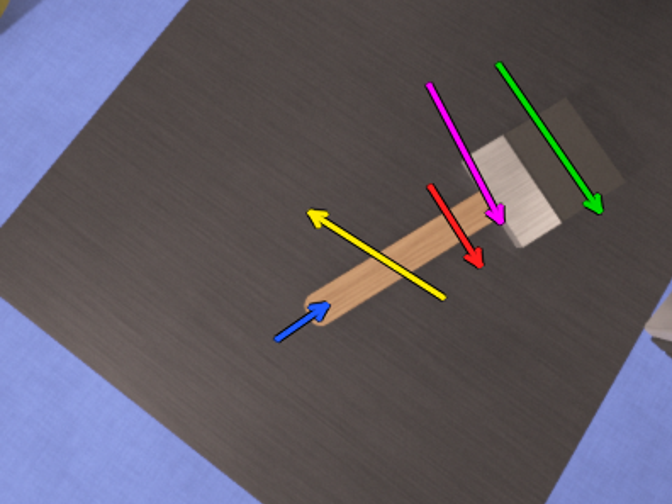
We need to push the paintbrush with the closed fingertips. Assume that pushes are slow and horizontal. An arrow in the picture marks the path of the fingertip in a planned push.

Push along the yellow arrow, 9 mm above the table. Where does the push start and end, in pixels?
From (443, 297) to (310, 212)

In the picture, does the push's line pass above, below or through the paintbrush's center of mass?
Below it

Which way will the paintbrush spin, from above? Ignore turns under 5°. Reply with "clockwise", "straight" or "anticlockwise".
clockwise
